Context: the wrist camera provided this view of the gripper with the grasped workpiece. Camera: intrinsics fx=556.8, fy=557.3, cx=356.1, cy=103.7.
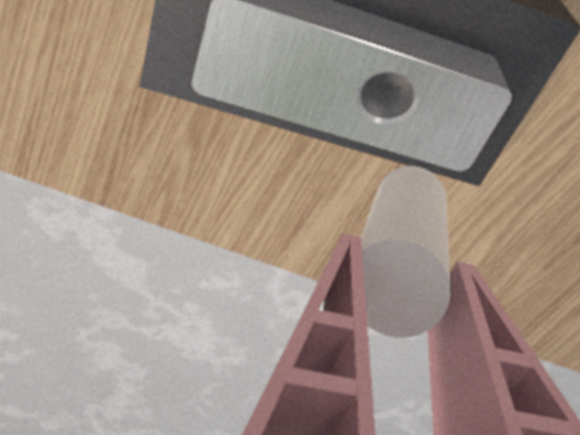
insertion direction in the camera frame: [0.00, -0.54, 0.84]
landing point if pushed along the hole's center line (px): (396,76)
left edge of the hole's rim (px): (360,101)
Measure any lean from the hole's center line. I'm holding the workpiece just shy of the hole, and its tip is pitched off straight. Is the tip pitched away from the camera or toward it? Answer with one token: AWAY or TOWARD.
AWAY
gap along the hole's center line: 58.2 mm
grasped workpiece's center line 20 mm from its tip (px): (406,229)
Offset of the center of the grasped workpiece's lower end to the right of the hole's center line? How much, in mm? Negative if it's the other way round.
3.7
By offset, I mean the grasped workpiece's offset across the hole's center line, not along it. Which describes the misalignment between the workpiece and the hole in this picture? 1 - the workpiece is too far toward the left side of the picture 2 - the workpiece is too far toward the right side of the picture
2
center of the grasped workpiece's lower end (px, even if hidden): (411,198)
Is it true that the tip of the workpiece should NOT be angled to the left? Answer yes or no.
no
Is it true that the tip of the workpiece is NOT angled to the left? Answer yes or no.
yes
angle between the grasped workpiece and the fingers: 25.8°
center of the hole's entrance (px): (387,98)
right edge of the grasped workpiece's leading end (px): (442,196)
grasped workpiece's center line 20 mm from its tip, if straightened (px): (419,264)
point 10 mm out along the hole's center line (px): (389,115)
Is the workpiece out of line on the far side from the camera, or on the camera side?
On the camera side, 8.3 mm.
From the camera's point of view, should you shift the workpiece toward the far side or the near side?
The far side
